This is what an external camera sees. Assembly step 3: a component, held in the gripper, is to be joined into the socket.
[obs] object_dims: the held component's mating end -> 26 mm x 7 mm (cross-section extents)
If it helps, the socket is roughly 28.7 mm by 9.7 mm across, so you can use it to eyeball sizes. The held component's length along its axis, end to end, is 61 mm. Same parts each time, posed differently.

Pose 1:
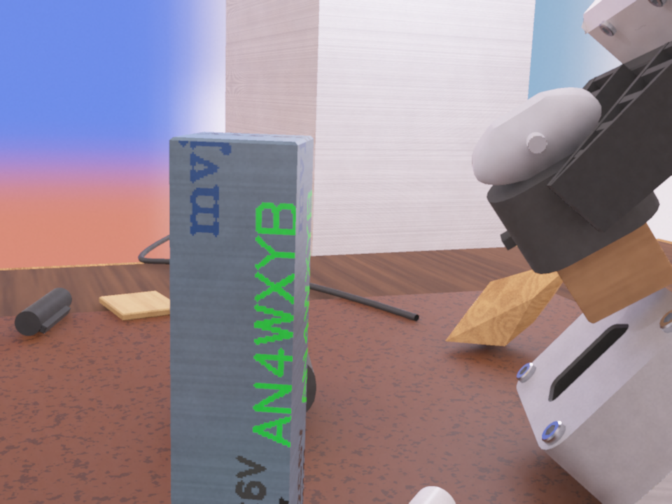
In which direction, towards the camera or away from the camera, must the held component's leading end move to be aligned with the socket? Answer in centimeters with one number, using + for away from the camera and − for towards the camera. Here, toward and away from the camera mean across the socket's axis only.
0.09
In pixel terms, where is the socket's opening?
x=585, y=359
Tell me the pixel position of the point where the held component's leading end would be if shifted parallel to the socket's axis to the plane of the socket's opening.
x=641, y=306
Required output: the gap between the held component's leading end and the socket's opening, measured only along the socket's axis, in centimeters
0.36 cm

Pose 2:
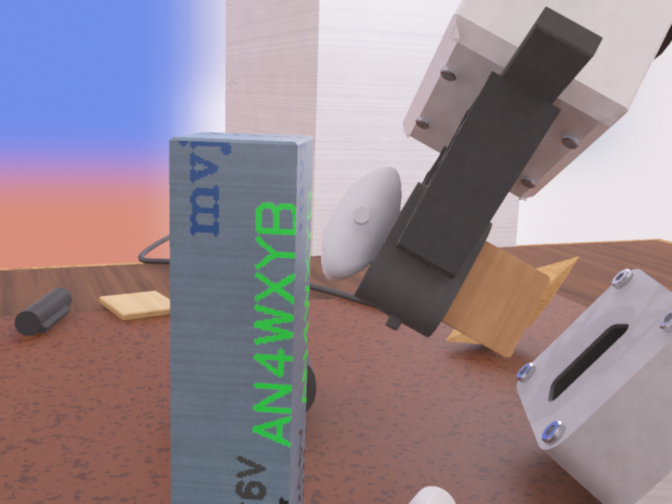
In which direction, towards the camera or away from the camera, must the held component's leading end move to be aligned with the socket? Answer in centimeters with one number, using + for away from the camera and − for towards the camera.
-0.16
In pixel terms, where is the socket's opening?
x=585, y=359
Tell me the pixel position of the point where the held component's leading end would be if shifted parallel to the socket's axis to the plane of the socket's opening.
x=577, y=364
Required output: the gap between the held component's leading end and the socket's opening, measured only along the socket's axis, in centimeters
1.94 cm

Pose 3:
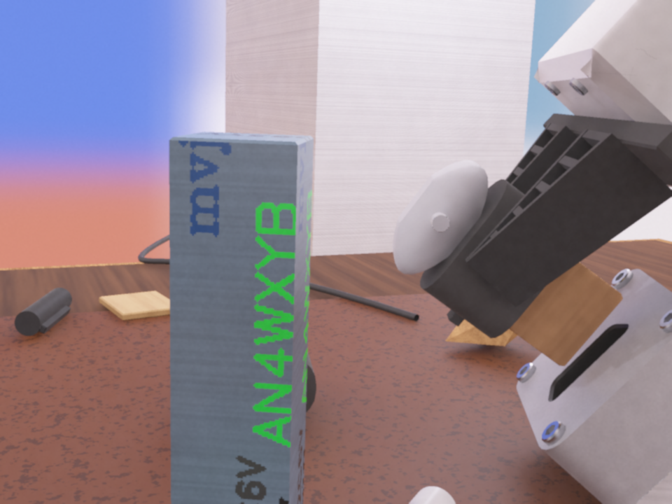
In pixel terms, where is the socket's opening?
x=585, y=359
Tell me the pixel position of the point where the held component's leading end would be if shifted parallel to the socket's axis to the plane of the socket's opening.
x=602, y=340
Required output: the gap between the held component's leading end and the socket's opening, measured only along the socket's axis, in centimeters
0.47 cm

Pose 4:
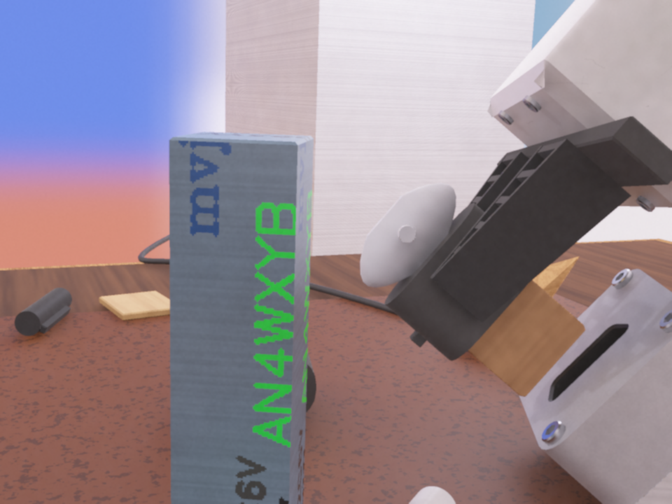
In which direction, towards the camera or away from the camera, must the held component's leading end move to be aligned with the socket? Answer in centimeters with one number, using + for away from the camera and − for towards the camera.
0.18
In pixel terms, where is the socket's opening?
x=585, y=359
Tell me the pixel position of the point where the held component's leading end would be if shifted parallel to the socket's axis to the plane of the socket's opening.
x=571, y=378
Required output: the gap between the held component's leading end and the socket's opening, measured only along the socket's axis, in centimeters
0.71 cm

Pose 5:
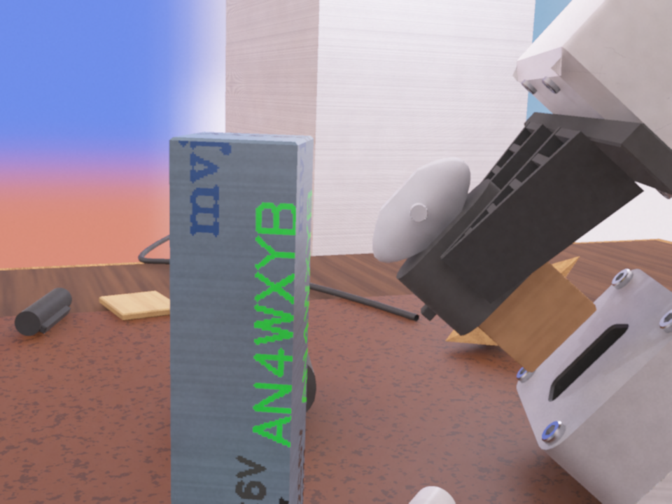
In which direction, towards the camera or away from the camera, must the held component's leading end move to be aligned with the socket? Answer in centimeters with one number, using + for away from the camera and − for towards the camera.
0.00
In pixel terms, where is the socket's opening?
x=585, y=359
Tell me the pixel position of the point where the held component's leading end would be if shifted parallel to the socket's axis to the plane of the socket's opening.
x=585, y=359
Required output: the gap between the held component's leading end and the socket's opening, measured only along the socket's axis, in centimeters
0.90 cm

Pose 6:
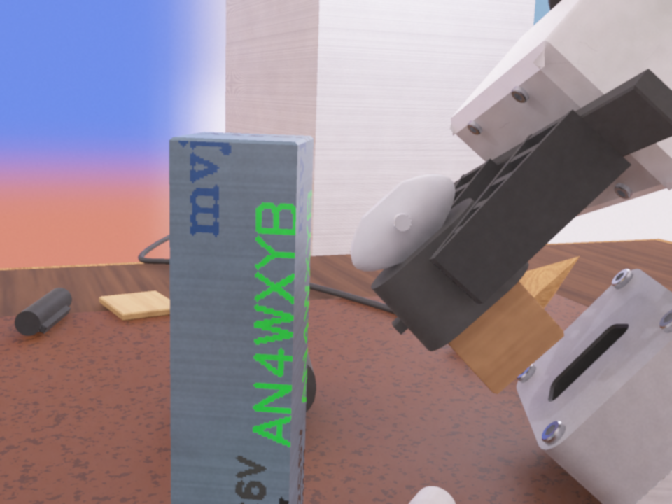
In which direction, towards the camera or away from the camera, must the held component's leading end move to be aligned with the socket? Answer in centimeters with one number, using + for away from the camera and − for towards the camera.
-0.16
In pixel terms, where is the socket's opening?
x=585, y=359
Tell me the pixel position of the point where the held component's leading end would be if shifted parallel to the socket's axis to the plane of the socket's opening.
x=555, y=387
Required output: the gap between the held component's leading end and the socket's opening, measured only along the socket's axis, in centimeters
1.08 cm

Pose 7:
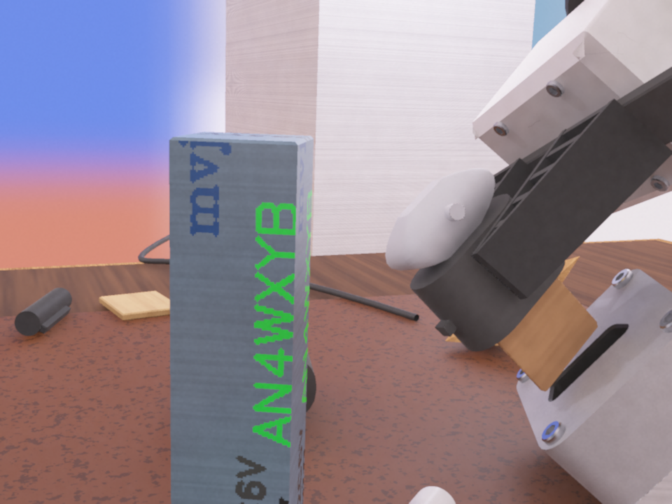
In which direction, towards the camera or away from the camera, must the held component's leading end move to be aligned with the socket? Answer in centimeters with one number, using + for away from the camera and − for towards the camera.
-0.03
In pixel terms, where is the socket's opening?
x=585, y=359
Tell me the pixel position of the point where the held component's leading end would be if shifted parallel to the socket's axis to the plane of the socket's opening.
x=577, y=367
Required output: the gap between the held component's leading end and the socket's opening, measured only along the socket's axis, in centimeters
0.43 cm

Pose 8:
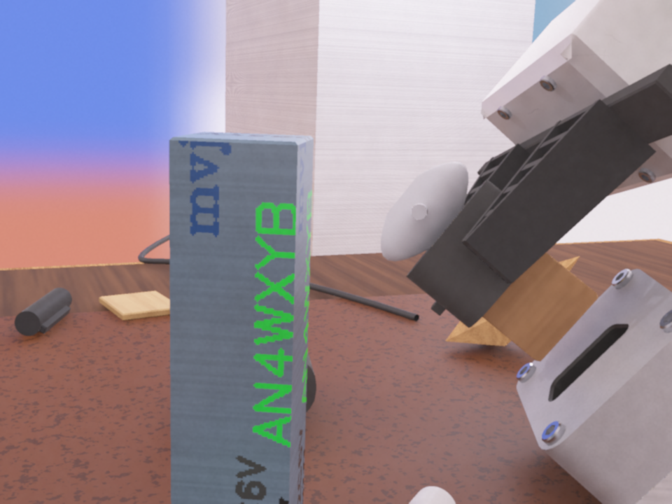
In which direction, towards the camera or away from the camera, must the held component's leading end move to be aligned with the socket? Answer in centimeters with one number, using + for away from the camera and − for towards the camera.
-0.98
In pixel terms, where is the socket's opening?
x=585, y=359
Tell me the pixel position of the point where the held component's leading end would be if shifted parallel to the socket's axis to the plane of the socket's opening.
x=584, y=342
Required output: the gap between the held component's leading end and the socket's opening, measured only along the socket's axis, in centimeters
0.64 cm
